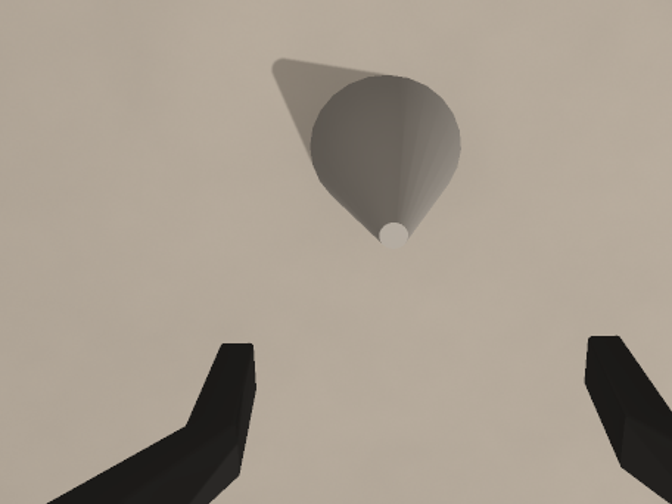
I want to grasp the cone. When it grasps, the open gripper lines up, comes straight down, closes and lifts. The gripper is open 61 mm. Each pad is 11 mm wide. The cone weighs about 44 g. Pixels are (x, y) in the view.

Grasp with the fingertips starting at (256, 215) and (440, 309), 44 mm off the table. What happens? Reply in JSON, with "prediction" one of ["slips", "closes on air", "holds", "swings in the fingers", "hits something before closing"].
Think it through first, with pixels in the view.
Way in: clear.
Between the pads: nothing. They close 6 mm to the side of it.
Answer: {"prediction": "closes on air"}
